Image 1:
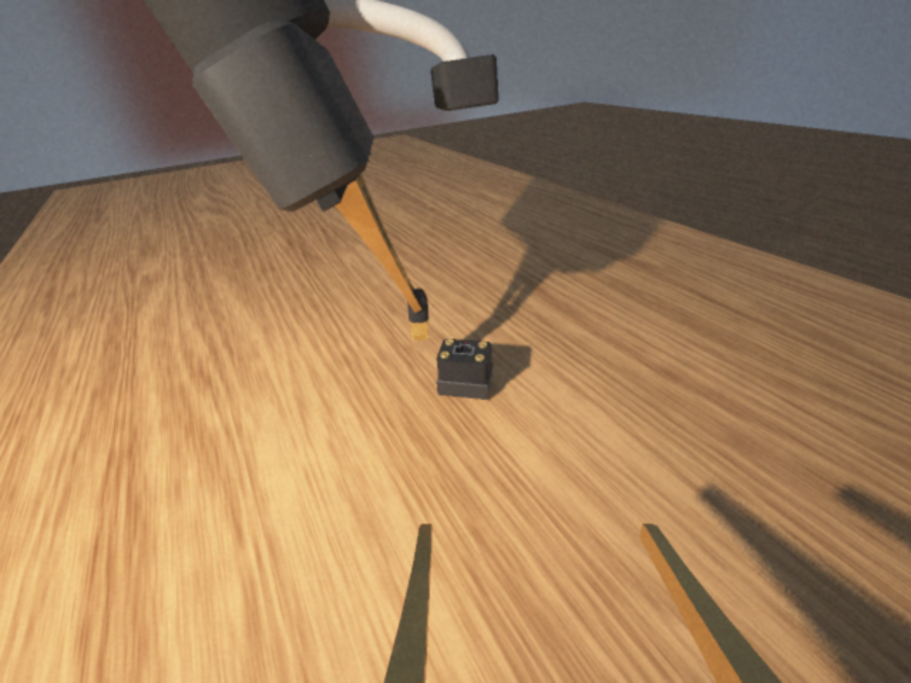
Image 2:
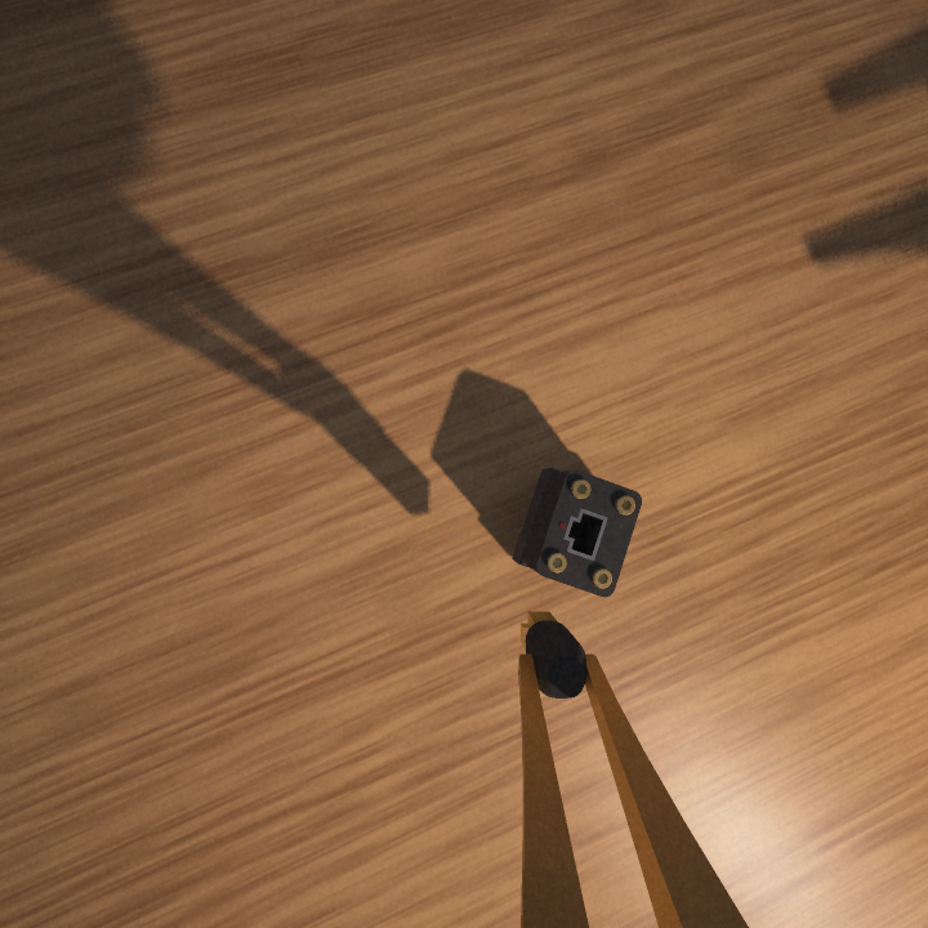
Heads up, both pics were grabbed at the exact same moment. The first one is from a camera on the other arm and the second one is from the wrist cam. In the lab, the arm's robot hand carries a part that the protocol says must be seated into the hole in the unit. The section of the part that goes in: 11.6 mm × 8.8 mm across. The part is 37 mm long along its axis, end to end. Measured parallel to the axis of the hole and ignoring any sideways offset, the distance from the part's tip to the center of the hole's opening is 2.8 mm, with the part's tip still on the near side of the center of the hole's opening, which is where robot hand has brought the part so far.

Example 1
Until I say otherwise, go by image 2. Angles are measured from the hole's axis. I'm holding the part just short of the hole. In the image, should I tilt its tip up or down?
Up
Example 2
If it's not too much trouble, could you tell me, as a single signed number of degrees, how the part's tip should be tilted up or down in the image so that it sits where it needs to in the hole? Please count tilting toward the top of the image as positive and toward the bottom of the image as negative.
+2°
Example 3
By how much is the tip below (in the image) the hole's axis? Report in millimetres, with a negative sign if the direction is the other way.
28.5
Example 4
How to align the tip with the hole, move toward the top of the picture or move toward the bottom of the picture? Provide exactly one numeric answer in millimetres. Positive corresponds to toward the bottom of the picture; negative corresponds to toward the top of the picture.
-28.5
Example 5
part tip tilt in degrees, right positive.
5
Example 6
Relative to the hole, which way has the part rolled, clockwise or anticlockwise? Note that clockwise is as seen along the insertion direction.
Anticlockwise
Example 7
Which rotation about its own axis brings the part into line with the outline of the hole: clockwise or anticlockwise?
Clockwise
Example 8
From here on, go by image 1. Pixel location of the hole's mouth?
[463, 350]
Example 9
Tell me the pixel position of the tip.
[420, 338]
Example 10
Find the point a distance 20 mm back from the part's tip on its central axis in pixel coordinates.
[418, 312]
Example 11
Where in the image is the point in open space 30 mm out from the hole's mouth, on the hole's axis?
[462, 313]
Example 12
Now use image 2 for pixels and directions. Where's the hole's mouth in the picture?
[587, 534]
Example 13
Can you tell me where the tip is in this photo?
[538, 631]
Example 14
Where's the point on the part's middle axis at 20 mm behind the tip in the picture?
[551, 652]
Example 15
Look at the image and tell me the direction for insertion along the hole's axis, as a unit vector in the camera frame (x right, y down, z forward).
[-0.09, 0.06, 0.99]
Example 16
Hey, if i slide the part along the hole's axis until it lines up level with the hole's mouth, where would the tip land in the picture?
[536, 628]
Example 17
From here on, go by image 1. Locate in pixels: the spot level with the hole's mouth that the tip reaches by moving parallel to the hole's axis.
[420, 341]
